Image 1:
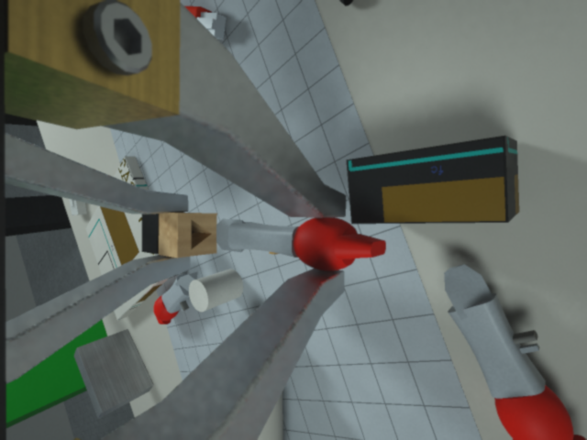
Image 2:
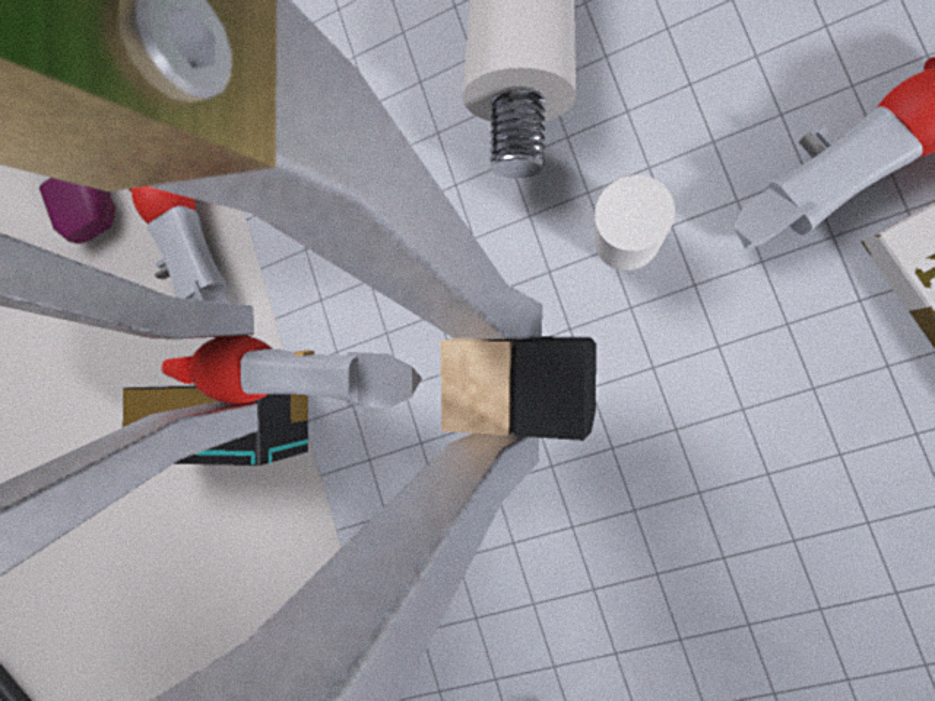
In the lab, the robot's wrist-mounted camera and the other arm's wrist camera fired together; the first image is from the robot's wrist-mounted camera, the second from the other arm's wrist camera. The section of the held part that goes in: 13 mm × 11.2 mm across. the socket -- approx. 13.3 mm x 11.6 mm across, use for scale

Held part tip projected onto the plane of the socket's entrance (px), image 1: (204, 231)
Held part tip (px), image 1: (220, 232)
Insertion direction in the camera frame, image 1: [-0.80, -0.03, 0.60]
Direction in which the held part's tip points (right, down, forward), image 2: [0.95, 0.04, -0.31]
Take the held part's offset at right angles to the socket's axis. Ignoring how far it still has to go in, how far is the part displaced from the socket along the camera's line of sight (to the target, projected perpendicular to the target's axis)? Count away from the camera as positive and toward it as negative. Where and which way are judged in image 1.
+3 mm
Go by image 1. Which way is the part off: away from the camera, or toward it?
away
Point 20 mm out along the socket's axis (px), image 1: (229, 237)
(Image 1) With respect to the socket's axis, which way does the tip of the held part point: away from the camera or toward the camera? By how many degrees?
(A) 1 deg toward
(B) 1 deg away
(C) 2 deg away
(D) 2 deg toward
D
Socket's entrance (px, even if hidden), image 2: (456, 379)
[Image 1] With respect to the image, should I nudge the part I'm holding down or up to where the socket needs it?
down
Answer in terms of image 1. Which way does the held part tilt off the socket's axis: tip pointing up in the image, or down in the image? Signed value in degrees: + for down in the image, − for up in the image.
-1
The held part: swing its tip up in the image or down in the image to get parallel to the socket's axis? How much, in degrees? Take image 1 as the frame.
1 deg down
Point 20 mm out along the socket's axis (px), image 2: (375, 376)
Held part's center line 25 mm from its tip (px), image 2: (324, 374)
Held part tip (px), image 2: (415, 380)
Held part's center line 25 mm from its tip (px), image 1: (264, 237)
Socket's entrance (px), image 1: (198, 234)
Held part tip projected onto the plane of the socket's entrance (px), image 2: (459, 382)
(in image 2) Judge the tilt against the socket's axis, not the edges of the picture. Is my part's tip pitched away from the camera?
No.
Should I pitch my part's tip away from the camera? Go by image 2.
Yes.
